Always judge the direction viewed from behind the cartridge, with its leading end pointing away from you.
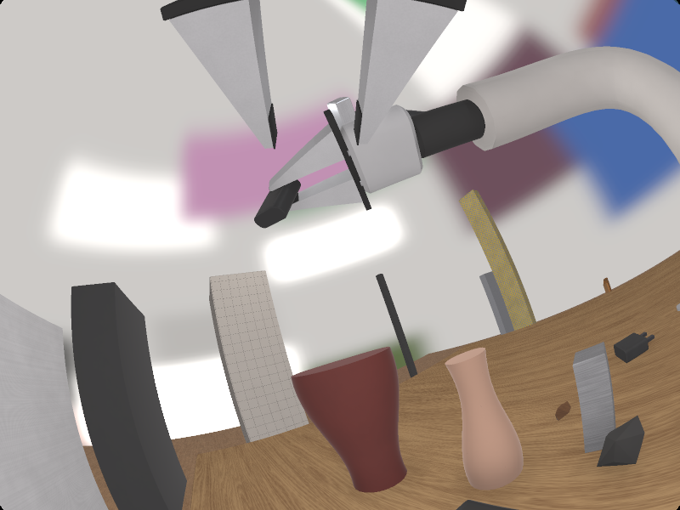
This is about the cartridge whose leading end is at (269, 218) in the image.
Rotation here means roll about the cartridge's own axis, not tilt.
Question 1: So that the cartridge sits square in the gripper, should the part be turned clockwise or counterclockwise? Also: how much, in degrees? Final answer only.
counterclockwise, 17°
